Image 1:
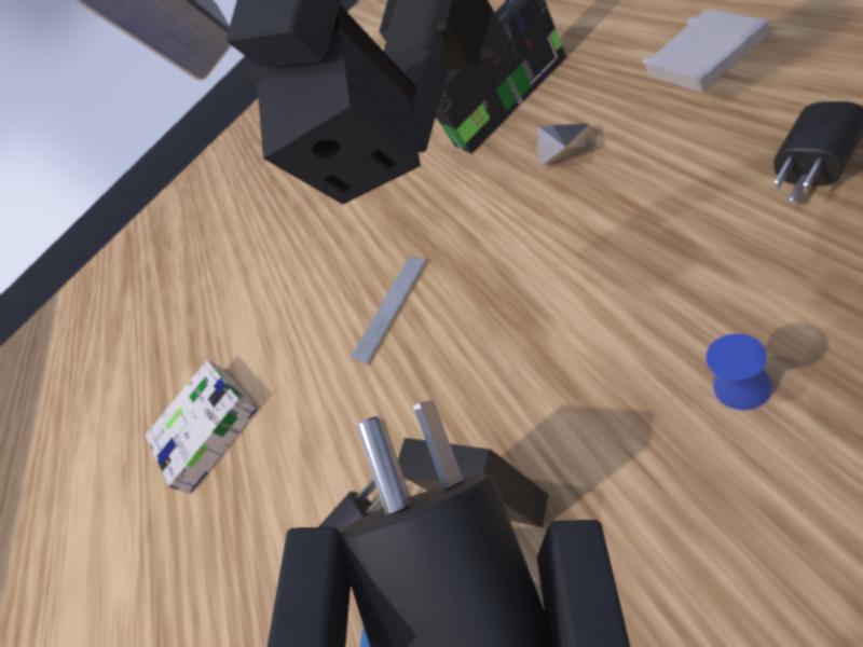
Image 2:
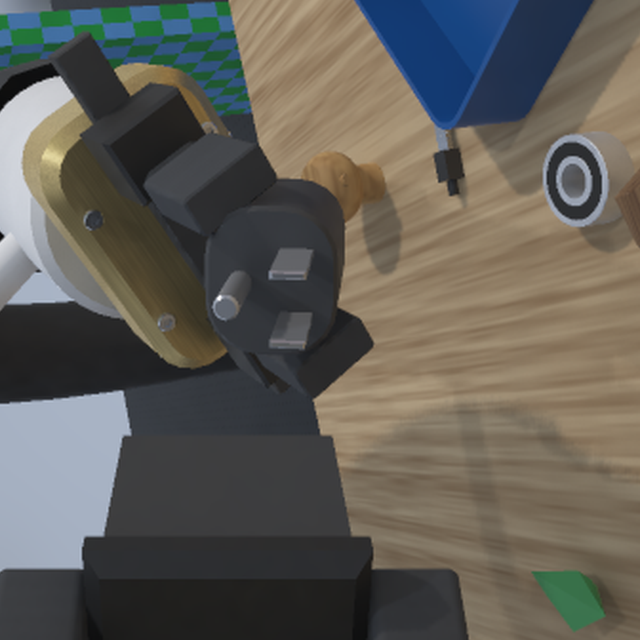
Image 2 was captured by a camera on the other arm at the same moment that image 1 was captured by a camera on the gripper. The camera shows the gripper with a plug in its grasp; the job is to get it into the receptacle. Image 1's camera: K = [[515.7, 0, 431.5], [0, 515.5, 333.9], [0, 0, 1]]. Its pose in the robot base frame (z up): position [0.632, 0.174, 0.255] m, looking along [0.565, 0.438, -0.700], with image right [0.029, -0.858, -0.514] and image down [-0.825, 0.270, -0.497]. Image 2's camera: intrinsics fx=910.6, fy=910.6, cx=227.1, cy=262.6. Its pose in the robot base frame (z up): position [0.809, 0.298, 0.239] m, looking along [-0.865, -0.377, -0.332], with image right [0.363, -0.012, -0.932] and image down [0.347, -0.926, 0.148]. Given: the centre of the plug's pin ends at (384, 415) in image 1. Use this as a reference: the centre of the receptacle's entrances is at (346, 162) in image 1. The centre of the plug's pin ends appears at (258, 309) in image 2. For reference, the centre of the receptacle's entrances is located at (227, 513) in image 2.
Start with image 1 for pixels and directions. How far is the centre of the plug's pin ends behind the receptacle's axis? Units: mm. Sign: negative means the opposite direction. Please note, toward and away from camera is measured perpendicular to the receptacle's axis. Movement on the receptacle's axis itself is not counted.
+6.0
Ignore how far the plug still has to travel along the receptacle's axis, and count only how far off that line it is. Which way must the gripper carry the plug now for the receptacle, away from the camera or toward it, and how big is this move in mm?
Toward the camera, 6.0 mm.
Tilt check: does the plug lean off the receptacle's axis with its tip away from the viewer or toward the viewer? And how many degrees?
4° toward
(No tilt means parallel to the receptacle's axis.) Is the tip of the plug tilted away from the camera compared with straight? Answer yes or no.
no
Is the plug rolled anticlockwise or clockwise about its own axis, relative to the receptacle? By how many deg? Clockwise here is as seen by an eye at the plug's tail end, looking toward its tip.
1° clockwise
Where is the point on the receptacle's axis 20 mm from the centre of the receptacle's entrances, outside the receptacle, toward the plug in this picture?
(357, 248)
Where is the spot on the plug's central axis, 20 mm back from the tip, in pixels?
(419, 516)
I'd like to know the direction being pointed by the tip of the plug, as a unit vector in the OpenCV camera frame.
[-0.35, -0.92, 0.18]
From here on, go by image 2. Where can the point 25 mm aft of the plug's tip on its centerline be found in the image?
(274, 272)
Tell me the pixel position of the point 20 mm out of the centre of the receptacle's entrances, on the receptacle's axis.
(227, 425)
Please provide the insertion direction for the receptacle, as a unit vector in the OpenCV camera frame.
[0.00, 0.38, -0.93]
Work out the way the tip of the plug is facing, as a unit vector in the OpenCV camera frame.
[-0.16, 0.25, -0.95]
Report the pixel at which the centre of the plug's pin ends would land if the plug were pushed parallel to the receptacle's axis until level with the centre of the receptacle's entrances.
(272, 495)
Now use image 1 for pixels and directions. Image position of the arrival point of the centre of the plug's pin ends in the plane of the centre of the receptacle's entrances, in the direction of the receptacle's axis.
(352, 178)
